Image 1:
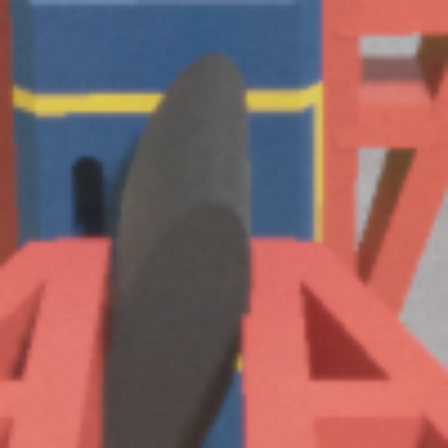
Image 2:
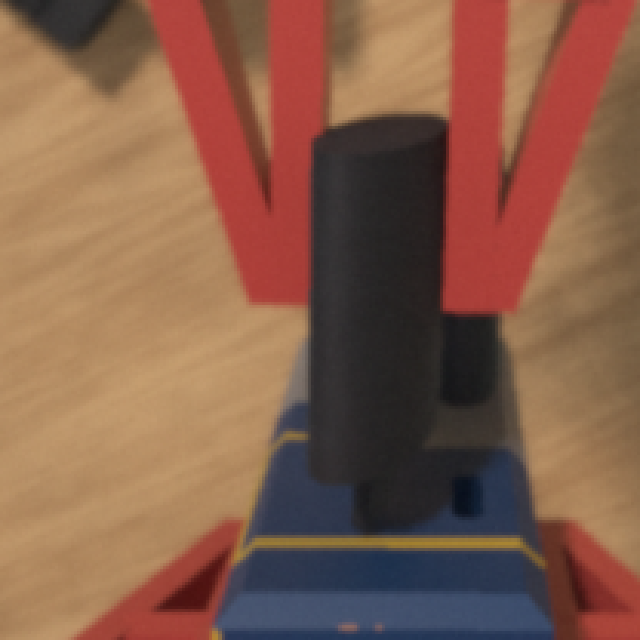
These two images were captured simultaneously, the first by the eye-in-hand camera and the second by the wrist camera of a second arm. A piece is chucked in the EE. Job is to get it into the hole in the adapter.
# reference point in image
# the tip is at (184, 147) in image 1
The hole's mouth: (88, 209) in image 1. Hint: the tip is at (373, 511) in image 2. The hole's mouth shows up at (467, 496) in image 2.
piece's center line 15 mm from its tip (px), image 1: (179, 256)
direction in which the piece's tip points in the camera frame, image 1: [0.02, -0.28, 0.96]
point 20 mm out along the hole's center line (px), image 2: (470, 218)
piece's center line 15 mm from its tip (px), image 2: (379, 295)
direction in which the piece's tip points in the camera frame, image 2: [-0.03, 0.97, 0.25]
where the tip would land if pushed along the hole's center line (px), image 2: (373, 525)
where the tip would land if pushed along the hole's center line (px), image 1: (184, 140)

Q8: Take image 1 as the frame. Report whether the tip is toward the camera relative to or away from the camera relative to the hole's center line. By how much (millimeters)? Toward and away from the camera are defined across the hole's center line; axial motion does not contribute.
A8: 5 mm toward

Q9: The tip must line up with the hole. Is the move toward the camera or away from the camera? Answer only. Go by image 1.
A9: away

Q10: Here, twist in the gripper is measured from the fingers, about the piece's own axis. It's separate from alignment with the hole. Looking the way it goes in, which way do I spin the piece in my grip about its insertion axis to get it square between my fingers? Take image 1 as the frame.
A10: Counterclockwise

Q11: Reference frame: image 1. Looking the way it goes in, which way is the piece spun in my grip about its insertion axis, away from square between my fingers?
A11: Clockwise

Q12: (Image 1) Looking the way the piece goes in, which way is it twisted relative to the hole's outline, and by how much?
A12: Clockwise, 16°

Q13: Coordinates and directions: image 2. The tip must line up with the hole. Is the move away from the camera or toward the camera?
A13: away

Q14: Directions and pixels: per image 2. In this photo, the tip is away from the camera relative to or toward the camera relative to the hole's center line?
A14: toward
